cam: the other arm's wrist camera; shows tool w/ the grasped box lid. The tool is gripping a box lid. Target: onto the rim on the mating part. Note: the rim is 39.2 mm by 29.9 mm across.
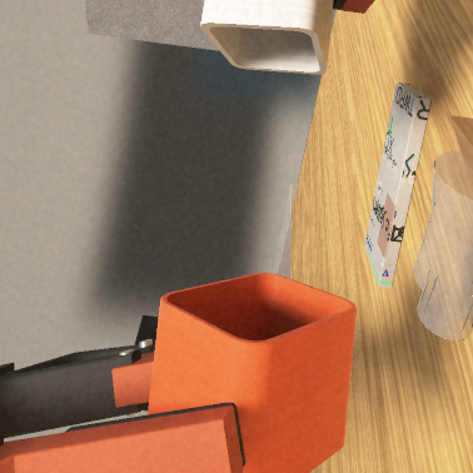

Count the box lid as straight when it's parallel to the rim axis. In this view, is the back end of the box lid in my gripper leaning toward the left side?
No
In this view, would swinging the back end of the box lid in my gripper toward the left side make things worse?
No
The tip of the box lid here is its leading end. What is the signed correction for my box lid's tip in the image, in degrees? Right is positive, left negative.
2°
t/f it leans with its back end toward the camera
false
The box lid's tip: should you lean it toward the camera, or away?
away
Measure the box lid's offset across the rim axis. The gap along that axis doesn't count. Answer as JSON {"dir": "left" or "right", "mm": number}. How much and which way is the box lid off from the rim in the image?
{"dir": "right", "mm": 7}
